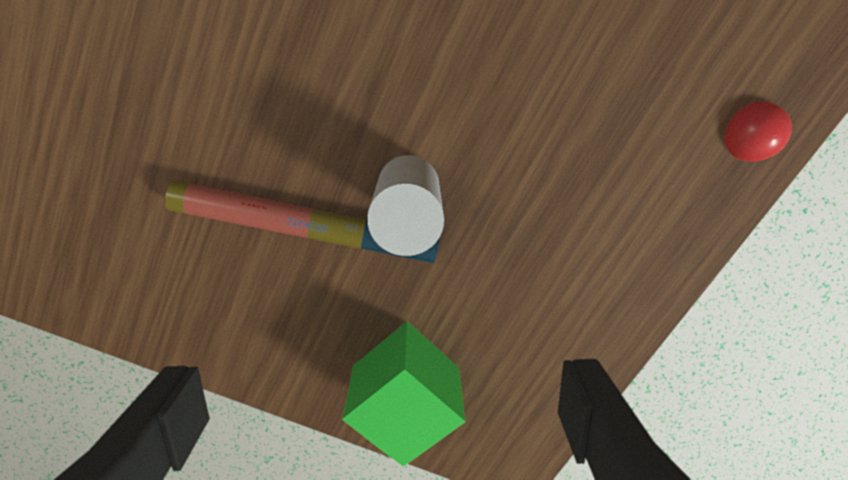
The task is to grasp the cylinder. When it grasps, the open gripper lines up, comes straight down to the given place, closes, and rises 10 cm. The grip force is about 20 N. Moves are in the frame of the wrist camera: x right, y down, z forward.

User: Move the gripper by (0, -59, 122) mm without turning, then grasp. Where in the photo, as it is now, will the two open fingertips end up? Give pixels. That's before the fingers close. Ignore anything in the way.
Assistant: (318, 191) and (488, 188)

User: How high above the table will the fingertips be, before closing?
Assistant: 24 mm

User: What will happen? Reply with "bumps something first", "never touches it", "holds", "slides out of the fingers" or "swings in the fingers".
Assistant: holds
